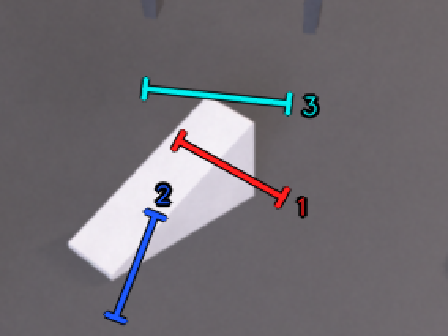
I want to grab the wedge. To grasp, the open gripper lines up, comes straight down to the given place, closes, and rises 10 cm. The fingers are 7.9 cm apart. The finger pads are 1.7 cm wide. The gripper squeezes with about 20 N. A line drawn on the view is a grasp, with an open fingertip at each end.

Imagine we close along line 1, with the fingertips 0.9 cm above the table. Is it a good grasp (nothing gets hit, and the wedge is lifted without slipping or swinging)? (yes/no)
yes
